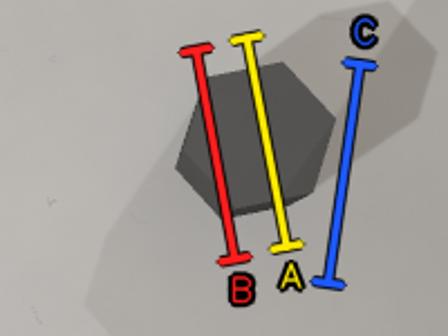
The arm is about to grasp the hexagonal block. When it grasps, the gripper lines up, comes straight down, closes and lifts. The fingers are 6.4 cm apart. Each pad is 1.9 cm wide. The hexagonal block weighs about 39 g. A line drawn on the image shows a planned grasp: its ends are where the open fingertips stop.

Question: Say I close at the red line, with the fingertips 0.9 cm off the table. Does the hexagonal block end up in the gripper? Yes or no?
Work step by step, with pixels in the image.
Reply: Open fingertips: (196, 50) and (234, 259)
Way in: clear.
The fingers overlap it by 2.7 cm from their tips.
Width at the pads: 3.6 cm
Once gripped, the pads press on it head-on.
Weight: about 39 g
Center of mass: (250, 145), 1.0 cm horizontally from the middle of where it's gripped
The pads can hold that.
Answer: Yes
